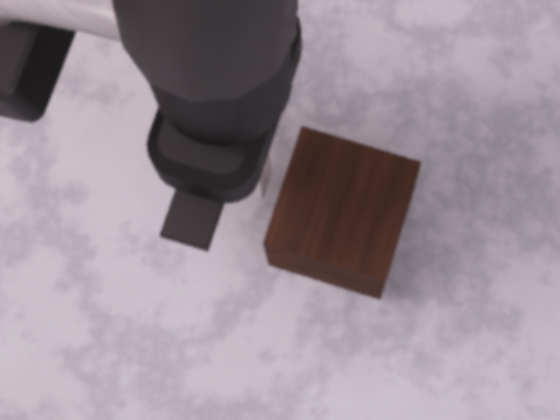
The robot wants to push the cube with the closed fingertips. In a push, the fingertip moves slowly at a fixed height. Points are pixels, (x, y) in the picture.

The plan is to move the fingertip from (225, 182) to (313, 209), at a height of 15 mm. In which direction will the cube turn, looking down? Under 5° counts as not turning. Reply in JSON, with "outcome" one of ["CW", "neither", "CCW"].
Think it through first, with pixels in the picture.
In the picture, it goes mostly right.
The center of mass is at (342, 215). Projected to the push's height, it's at (341, 220).
The push's line passes through the center of mass.
Pushing right, through the center of mass, slides it with almost no turn.
Answer: {"outcome": "neither"}
